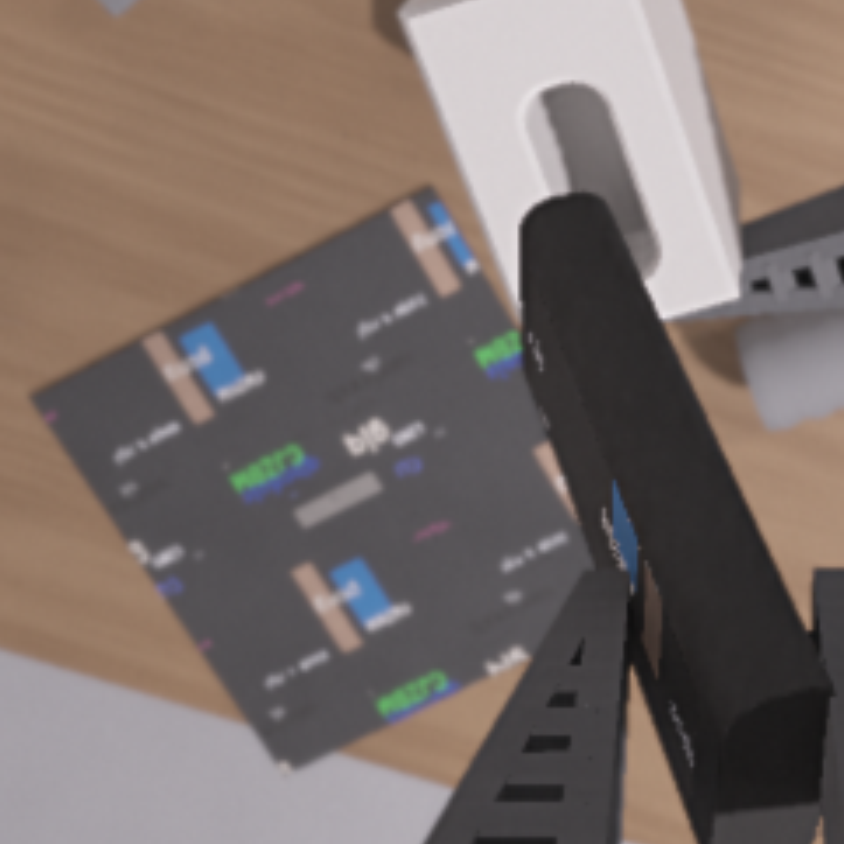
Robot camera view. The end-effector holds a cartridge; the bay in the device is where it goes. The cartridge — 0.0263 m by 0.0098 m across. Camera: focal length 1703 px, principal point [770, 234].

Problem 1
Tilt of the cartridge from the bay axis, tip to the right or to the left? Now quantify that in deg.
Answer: left, 25°
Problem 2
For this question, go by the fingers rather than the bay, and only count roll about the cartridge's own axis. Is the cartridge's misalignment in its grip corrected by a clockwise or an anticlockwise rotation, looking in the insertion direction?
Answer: Anticlockwise
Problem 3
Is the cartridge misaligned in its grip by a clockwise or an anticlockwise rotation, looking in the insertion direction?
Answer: Clockwise
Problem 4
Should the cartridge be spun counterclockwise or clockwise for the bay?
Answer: Counterclockwise
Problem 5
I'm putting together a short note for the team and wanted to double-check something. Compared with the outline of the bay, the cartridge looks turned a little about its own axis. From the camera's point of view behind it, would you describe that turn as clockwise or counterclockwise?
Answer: Clockwise
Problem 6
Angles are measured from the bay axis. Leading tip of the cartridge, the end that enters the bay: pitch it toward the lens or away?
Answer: Away
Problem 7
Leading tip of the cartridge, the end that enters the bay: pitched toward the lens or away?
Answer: Toward the lens
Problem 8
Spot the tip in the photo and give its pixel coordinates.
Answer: [564, 289]
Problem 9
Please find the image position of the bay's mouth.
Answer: [590, 187]
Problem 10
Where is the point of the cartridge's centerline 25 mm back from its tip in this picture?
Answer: [633, 456]
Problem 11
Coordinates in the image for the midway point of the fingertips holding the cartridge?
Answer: [721, 608]
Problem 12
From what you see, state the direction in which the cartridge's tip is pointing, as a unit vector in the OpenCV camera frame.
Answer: [-0.35, -0.62, 0.71]
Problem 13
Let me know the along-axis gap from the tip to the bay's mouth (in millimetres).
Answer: 33.1 mm
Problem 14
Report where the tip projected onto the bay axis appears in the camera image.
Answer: [563, 287]
